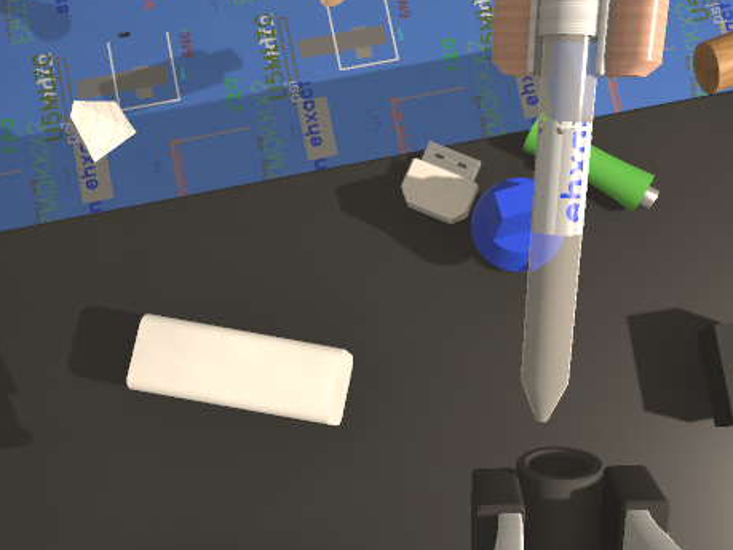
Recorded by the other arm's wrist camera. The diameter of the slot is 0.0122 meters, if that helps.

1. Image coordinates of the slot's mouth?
(559, 462)
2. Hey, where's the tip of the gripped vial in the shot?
(541, 419)
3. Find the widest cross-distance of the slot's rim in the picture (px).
61
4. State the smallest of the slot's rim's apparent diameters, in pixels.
24
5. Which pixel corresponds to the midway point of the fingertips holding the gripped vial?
(572, 75)
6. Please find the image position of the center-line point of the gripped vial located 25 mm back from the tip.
(551, 294)
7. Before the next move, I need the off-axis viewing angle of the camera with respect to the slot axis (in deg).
67.2
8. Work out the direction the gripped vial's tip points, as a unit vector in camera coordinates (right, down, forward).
[-0.05, 0.94, 0.34]
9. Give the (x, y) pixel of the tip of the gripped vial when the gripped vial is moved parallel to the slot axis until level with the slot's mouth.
(540, 461)
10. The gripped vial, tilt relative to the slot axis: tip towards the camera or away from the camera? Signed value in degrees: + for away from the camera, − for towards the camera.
+4.6
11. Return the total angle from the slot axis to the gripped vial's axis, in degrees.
5.4
